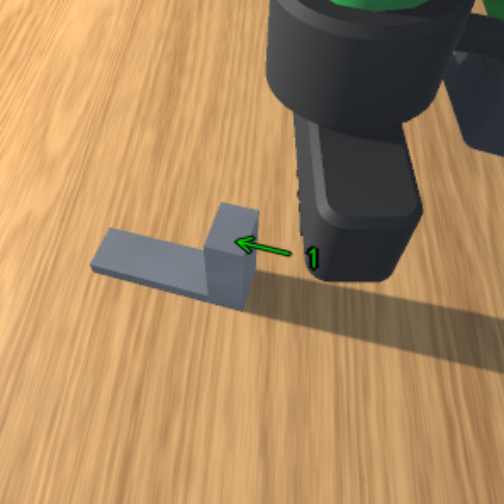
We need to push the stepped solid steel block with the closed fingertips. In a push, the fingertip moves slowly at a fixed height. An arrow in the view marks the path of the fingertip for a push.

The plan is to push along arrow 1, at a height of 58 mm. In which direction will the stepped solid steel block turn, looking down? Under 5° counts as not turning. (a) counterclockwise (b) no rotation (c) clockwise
b

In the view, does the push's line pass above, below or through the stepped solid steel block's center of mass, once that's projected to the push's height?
Through it

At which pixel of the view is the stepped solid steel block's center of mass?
(203, 261)

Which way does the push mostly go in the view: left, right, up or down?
left

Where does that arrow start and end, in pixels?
From (289, 253) to (237, 241)
